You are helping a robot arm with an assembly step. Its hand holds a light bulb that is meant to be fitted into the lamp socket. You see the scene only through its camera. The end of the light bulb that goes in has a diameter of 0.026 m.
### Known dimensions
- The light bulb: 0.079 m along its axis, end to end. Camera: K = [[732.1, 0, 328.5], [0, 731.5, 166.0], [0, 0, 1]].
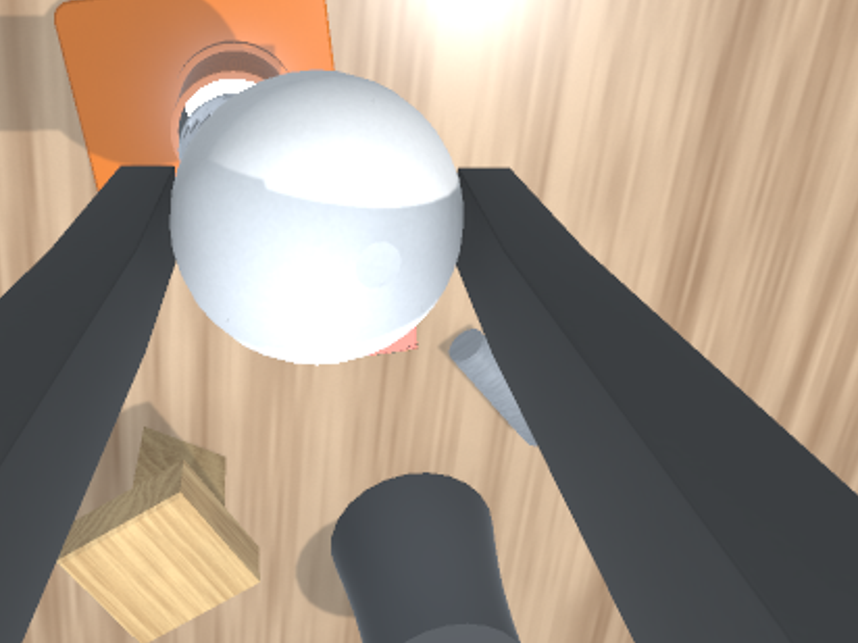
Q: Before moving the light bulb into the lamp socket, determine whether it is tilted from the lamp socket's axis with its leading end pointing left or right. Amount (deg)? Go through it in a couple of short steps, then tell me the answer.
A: Leading end at (232, 146)
50 mm back along its center line: (305, 206)
If it were straight, that would be at (228, 237)
The difference has a component of 76.4 px right
At about 5.94 px/mm, that's 76.4 / 5.94 = 12.9 mm
Its rear end leans asin(12.9 / 50) = 15° that way, so its leading end points left
So: Left, 15 deg
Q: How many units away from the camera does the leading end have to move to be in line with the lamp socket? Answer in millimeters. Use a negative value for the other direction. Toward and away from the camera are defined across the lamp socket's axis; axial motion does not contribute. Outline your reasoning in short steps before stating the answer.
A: Leading end at (232, 146), lamp socket at (233, 132)
Gap along the axis ≈ 11.1 mm
Pushed straight in, it lands at (232, 132)
Its miss has a component of 0.2 px toward the camera
Scale that way ≈ 3.9 px/mm
Offset = 0.2 / 3.9 = 0.1 mm
So: 0.1
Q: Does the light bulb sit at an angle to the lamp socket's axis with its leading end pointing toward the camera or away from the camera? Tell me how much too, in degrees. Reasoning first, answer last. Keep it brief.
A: Leading end at (232, 146)
50 mm back along its center line: (305, 206)
If it were straight, that would be at (228, 237)
The difference has a component of 28.8 px toward the camera
At about 5.45 px/mm, that's 28.8 / 5.45 = 5.3 mm
Its rear end leans asin(5.3 / 50) = 6° that way, so its leading end points away from the camera
So: Away, 6 deg
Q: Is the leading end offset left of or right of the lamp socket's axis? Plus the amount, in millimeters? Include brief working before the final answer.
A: Leading end at (232, 146), lamp socket at (233, 132)
Gap along the axis ≈ 11.1 mm
Pushed straight in, it lands at (232, 132)
Its miss has a component of 0.9 px left
Scale that way ≈ 4.11 px/mm
Offset = 0.9 / 4.11 = 0.2 mm
So: Left, 0.2 mm
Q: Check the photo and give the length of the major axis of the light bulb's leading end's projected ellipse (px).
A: 102 px
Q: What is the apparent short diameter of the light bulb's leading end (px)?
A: 96 px
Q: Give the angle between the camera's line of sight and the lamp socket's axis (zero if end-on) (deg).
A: 17 deg
